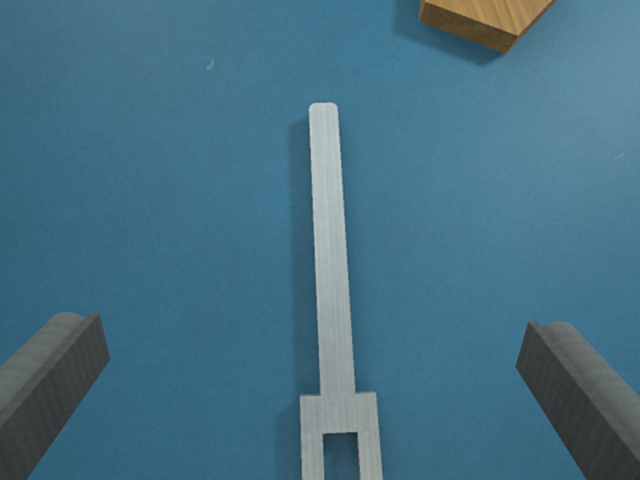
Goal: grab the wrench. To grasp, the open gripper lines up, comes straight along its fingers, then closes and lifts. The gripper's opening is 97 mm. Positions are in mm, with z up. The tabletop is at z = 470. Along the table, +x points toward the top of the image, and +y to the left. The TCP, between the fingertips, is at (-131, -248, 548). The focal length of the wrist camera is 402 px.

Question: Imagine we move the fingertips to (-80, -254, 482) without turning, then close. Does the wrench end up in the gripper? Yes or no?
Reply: No

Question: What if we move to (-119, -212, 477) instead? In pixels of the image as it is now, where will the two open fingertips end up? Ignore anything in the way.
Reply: (108, 312) and (344, 316)

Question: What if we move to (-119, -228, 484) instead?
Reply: (142, 310) and (387, 315)

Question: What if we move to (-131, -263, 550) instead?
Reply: (169, 335) and (590, 343)
